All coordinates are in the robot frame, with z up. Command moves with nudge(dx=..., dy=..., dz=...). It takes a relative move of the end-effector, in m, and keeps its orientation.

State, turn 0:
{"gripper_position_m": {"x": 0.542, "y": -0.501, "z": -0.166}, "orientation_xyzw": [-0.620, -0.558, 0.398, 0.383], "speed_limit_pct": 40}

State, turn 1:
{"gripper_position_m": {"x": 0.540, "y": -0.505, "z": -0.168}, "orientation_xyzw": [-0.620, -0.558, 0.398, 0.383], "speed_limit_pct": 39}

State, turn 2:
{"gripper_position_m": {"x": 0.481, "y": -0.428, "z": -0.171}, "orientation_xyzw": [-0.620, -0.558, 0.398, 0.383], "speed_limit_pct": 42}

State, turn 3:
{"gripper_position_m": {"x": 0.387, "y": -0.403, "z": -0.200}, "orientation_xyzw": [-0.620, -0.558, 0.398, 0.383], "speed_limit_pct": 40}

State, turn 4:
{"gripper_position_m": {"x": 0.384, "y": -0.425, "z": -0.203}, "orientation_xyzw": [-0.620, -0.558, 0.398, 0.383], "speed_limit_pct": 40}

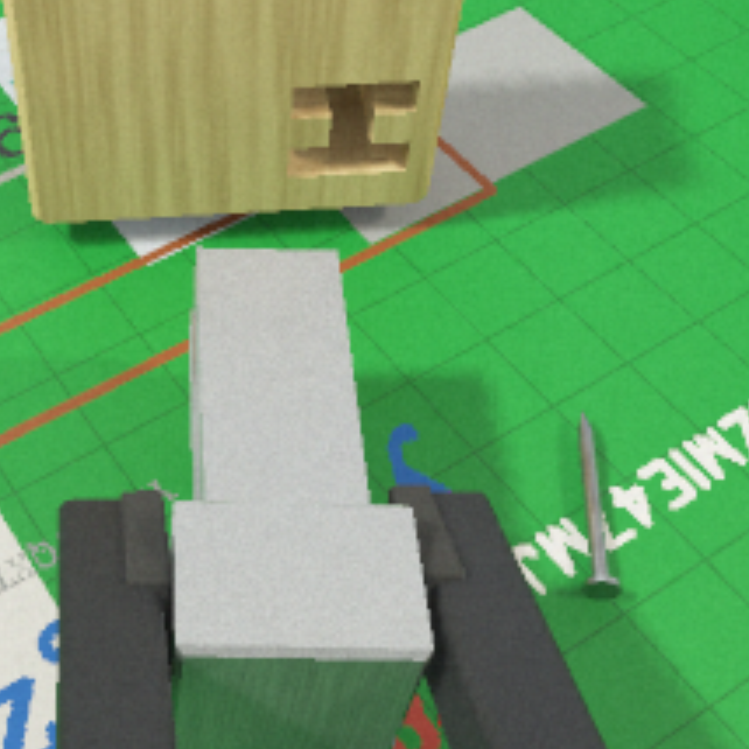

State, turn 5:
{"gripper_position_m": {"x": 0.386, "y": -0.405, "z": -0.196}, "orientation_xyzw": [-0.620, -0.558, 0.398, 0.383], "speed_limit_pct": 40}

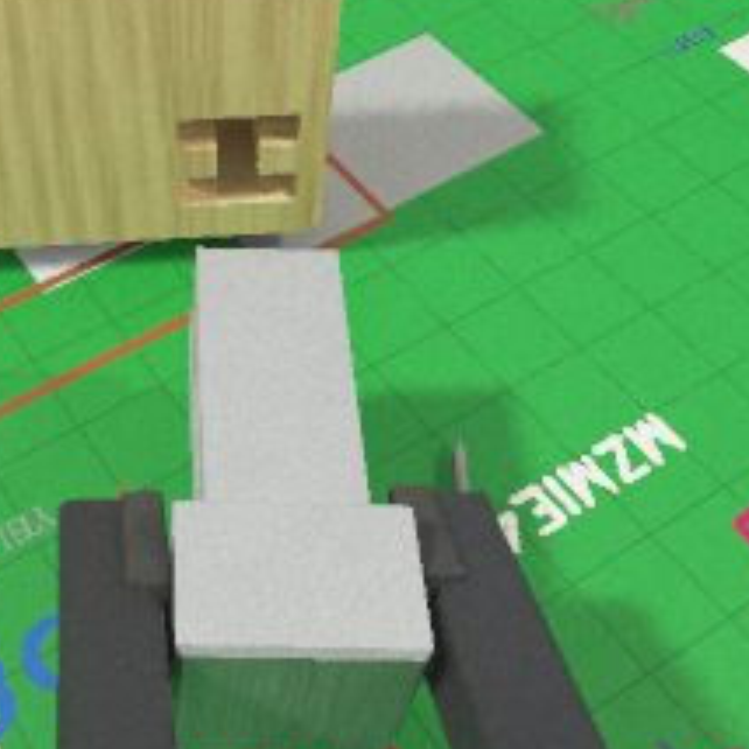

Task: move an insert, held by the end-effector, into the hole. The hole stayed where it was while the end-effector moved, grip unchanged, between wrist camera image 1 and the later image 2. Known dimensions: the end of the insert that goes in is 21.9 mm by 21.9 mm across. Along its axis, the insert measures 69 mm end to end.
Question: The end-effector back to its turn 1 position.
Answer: nudge(dx=0.154, dy=-0.100, dz=0.028)
